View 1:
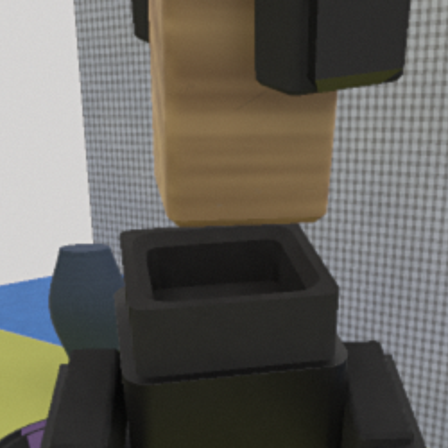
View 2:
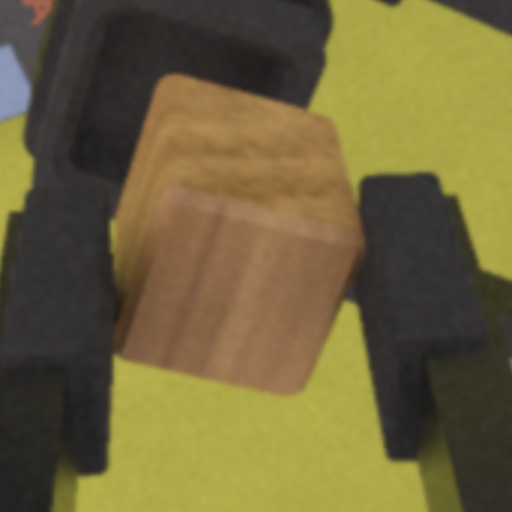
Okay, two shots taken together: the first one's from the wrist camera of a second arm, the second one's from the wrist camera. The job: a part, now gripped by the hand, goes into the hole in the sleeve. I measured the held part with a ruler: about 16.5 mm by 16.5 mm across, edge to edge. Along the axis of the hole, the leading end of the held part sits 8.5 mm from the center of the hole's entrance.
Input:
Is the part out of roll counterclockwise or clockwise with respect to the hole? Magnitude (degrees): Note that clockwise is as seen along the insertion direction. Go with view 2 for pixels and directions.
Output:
0°
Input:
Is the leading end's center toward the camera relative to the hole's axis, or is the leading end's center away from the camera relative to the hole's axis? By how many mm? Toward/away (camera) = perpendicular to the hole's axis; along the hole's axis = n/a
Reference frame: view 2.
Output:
0 mm
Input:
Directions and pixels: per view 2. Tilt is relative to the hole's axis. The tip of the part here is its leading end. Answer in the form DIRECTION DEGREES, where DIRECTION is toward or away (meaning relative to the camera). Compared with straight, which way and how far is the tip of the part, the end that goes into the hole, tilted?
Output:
away 2
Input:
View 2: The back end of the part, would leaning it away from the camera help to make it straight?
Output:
Yes
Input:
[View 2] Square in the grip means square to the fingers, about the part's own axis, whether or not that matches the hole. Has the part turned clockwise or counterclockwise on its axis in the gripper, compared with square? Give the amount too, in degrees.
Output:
clockwise, 19°
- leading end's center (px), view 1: (236, 200)
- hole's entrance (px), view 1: (221, 259)
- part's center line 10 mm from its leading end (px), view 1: (238, 103)
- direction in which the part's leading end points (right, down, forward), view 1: [-0.04, 0.82, 0.57]
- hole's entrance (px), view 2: (175, 123)
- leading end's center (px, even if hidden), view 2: (223, 171)
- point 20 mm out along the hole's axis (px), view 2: (176, 241)
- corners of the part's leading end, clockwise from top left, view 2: (169, 78), (326, 121), (273, 255), (124, 218)
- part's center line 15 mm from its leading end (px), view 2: (232, 260)
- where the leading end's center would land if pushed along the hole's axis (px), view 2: (220, 125)
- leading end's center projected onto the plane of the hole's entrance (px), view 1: (237, 273)
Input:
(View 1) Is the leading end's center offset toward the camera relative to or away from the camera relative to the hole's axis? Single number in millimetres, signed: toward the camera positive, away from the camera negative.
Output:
4
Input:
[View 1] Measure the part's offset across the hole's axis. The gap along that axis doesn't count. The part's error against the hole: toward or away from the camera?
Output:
Toward
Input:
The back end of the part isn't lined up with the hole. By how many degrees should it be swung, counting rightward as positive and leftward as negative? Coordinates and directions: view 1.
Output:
-2°
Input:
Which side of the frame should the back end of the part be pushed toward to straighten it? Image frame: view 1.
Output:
Left
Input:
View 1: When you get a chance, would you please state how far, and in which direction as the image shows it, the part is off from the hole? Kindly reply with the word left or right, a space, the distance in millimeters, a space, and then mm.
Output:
right 2 mm
